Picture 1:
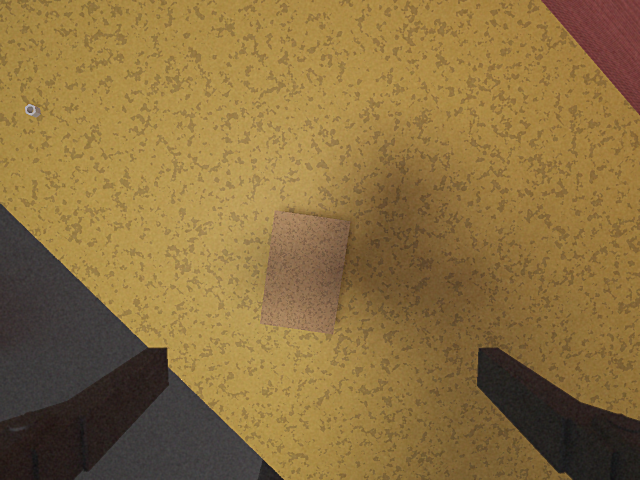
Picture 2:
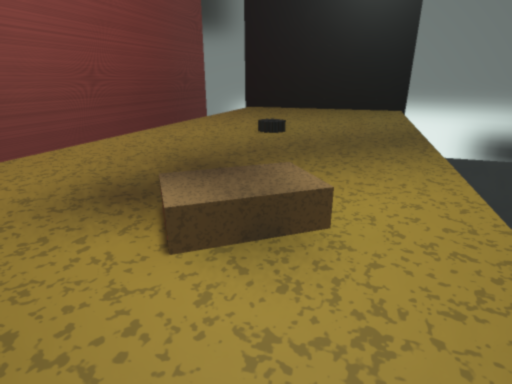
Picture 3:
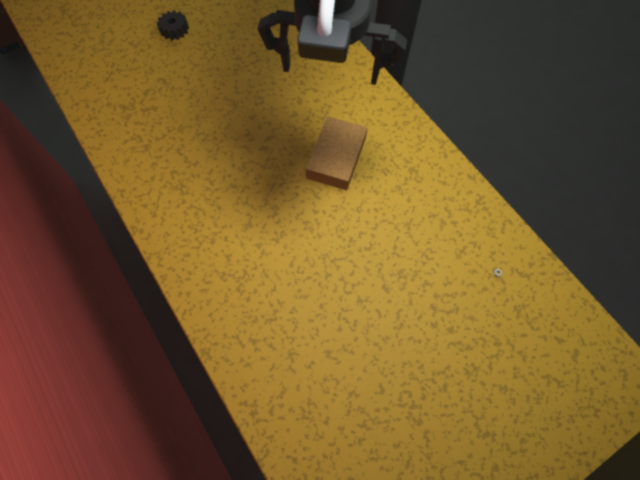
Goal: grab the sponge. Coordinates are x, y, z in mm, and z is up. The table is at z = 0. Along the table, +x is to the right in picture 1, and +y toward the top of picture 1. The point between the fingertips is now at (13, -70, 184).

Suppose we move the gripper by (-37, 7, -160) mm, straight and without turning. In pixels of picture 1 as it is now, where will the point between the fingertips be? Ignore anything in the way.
(280, 266)

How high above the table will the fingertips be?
24 mm

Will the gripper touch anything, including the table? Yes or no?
Yes

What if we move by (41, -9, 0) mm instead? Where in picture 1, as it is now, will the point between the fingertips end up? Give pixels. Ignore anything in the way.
(443, 391)

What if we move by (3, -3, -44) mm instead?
(327, 325)

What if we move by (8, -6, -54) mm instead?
(337, 323)

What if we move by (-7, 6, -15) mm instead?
(303, 332)
